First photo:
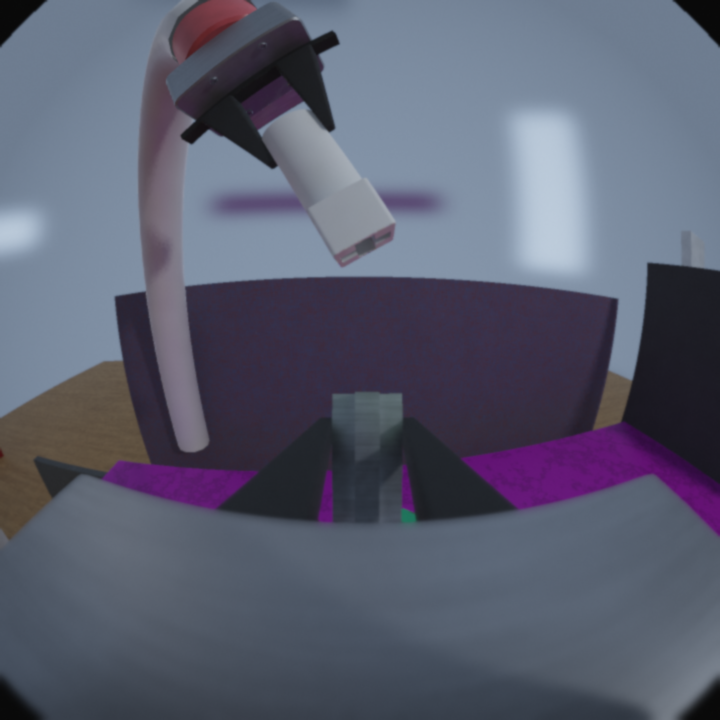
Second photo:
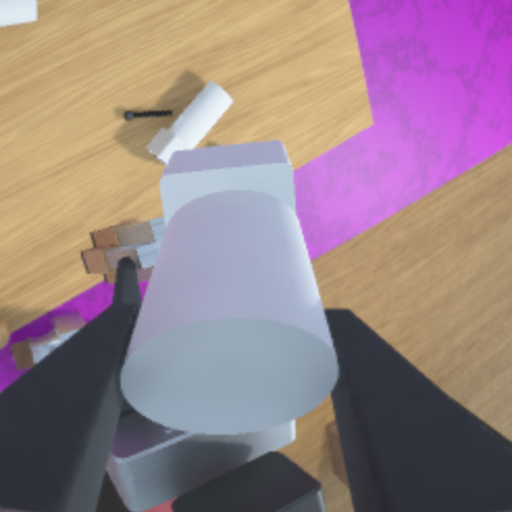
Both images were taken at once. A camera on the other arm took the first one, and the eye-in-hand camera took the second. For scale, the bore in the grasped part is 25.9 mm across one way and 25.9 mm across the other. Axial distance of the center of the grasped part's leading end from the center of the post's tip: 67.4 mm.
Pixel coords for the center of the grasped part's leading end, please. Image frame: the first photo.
(366, 247)

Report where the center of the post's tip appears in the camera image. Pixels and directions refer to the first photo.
(367, 394)

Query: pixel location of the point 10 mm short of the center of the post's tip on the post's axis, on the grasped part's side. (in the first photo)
(367, 366)

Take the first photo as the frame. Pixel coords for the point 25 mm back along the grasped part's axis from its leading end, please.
(340, 204)

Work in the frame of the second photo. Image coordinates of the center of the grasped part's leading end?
(232, 200)

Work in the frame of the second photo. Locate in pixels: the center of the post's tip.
(168, 248)

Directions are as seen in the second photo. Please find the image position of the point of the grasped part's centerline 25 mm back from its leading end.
(232, 232)

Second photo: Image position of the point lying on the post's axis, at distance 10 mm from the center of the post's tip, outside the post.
(177, 248)

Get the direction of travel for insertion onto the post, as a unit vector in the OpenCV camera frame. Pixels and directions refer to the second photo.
[-0.38, 0.12, 0.92]

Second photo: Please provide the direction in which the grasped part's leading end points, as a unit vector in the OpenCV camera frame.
[0.03, -0.28, 0.96]

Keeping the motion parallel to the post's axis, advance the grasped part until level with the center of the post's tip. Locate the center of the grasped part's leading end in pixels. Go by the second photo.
(159, 219)

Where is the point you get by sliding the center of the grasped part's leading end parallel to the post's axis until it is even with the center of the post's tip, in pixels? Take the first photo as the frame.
(367, 396)

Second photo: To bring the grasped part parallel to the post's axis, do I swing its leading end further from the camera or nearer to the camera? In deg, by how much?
28° nearer

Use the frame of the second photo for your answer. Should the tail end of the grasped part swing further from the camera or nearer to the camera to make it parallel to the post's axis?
further

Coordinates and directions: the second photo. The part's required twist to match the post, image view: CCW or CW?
CCW

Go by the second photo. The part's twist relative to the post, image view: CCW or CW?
CW

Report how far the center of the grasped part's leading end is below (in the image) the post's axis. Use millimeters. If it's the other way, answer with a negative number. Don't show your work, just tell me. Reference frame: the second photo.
-11.5

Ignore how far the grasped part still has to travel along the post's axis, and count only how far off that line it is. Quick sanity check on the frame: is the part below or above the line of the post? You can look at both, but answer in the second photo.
Above

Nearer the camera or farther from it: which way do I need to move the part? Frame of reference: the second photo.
Farther from it.

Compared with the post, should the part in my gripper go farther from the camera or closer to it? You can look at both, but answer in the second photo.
It should go farther from the camera.

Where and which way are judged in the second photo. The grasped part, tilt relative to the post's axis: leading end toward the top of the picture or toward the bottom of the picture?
up

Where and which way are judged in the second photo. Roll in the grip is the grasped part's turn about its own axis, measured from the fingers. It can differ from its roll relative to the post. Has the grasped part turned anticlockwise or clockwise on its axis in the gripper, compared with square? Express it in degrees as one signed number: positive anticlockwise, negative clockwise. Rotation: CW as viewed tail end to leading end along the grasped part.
7
